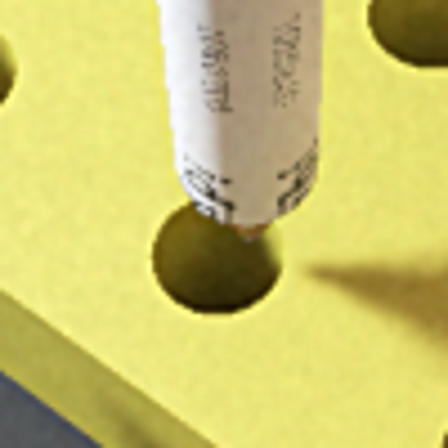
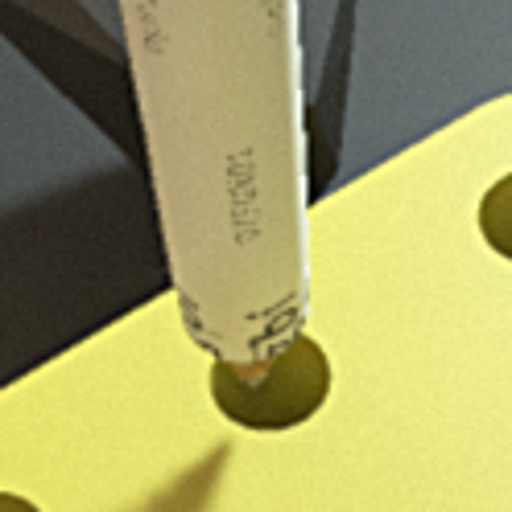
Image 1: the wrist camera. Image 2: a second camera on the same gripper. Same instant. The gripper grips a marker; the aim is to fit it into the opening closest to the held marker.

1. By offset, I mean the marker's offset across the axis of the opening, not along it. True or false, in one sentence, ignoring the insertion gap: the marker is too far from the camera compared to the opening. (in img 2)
False, it is not too far from the camera.
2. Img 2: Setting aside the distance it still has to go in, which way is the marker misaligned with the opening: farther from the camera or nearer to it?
Nearer
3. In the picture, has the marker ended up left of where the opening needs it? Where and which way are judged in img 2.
Yes
